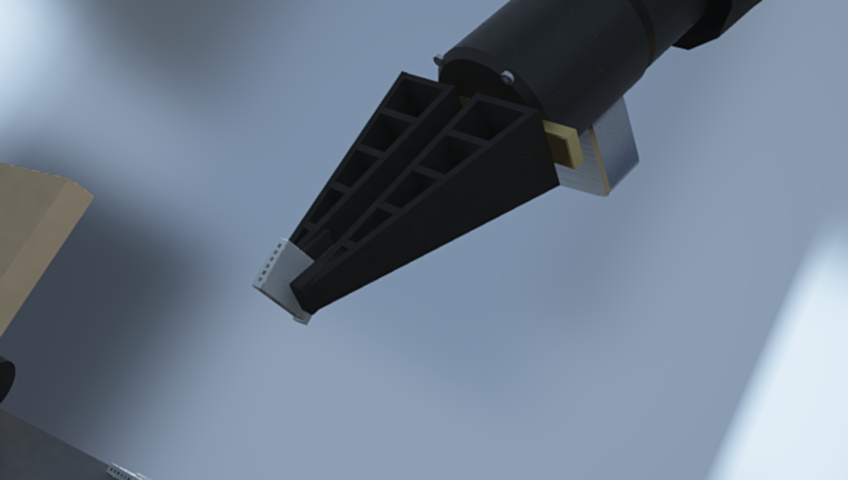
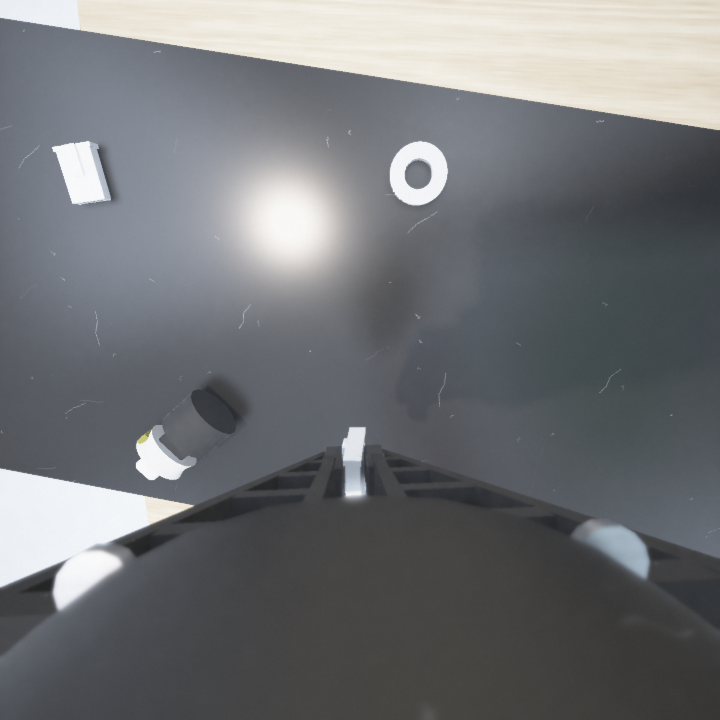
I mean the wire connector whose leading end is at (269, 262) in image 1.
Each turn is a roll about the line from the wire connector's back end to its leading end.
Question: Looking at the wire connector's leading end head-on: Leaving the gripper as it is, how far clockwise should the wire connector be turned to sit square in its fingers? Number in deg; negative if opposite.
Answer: +7

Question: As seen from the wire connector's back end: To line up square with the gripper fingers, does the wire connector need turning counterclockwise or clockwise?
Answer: counterclockwise
